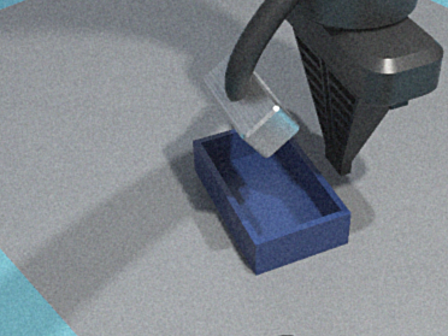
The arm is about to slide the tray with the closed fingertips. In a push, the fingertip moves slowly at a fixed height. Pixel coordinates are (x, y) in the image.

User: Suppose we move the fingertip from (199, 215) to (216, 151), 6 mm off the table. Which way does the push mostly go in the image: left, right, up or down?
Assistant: up

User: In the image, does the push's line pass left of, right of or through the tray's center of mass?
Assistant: Left of it

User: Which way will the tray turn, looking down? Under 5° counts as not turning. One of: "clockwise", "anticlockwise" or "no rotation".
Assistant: clockwise
